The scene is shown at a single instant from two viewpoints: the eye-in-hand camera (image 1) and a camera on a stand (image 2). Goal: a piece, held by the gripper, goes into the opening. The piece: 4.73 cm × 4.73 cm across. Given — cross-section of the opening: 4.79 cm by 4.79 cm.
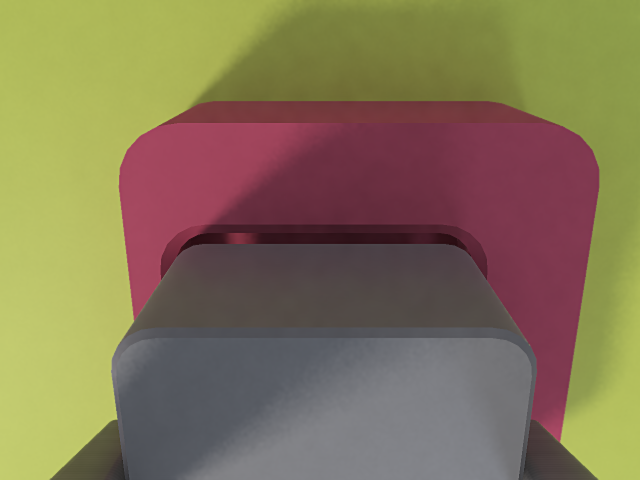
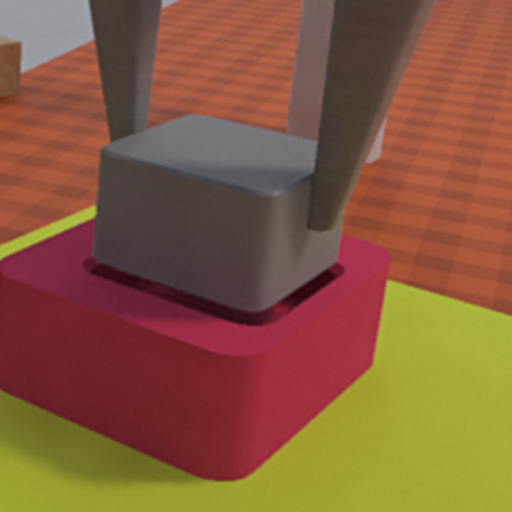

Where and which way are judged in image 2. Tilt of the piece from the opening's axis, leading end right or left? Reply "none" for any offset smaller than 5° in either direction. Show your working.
Leading end at (215, 259)
20 mm back along its center line: (224, 183)
If it were straight, that would be at (224, 183)
The difference has a component of 0.0 px right
At about 4.18 px/mm, that's 0.0 / 4.18 = 0.0 mm
Its back end leans asin(0.0 / 20) = 0° that way
Final answer: none
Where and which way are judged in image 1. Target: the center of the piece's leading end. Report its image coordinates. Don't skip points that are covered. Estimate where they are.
(324, 377)
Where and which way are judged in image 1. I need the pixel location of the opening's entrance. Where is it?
(323, 371)
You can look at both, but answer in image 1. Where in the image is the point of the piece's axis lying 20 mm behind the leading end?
(324, 458)
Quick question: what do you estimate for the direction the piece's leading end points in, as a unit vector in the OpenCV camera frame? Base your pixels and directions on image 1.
[0.00, -0.32, 0.95]
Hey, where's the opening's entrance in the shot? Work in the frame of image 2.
(214, 266)
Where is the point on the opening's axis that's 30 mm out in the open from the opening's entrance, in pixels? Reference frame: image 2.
(228, 151)
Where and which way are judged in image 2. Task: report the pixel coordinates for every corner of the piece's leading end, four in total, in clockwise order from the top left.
(87, 260), (183, 213), (339, 259), (255, 316)
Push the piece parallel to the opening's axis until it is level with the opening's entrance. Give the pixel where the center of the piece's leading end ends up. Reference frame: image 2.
(214, 266)
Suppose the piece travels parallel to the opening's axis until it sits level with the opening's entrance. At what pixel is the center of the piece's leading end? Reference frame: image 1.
(324, 370)
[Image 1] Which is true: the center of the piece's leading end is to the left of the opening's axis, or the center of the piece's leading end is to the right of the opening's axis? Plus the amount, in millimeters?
0.0 mm
